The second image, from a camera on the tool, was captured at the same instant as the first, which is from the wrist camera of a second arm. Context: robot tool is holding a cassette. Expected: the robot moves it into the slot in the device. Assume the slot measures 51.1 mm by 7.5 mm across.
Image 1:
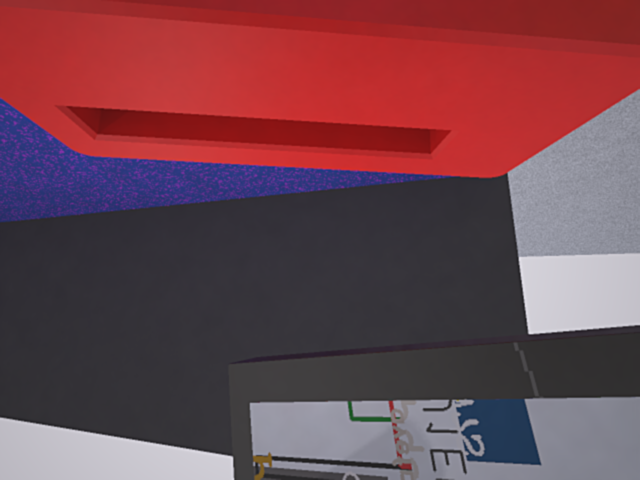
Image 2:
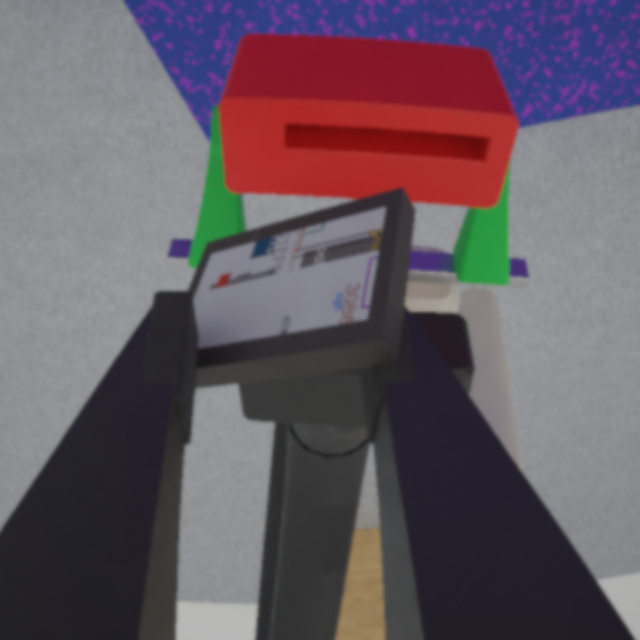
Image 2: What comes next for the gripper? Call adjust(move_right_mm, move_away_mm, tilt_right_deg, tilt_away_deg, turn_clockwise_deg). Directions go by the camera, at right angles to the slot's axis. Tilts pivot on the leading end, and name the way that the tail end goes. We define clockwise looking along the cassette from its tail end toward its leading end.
adjust(19.3, -3.2, 8, -3, 31)

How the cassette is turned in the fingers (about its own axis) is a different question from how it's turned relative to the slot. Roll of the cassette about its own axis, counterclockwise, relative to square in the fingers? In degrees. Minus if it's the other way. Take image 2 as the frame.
31

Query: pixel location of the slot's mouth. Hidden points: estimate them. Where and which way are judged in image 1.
[267, 135]

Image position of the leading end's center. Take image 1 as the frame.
[417, 346]

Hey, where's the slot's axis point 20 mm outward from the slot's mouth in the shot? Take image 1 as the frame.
[258, 275]

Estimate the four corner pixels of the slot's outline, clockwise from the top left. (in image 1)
[62, 108], [453, 132], [431, 157], [96, 138]

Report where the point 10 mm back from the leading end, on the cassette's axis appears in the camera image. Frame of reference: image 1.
[435, 442]

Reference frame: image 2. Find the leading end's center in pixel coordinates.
[303, 226]

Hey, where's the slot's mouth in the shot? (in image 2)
[387, 142]

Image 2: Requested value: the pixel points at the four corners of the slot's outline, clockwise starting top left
[283, 124], [489, 139], [484, 162], [284, 149]

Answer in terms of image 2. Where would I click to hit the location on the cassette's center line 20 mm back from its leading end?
[283, 296]

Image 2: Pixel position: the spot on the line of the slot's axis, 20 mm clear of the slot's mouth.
[391, 193]

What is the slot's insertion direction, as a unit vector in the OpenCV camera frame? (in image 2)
[0.09, -0.76, 0.64]

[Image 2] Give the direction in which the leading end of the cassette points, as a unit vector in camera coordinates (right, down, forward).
[0.22, -0.78, 0.58]

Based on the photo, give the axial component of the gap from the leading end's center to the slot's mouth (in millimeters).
27.9 mm

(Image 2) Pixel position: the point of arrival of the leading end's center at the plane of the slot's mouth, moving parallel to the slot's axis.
[309, 152]

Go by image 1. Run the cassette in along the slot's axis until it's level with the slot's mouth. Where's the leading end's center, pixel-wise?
[409, 127]
